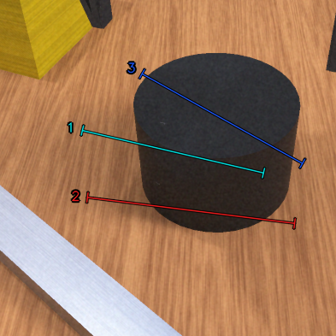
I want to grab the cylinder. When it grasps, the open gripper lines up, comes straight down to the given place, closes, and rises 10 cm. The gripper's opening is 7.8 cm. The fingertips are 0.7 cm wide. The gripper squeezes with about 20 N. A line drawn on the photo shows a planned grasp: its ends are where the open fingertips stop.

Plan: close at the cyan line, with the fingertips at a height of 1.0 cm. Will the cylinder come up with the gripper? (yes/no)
no
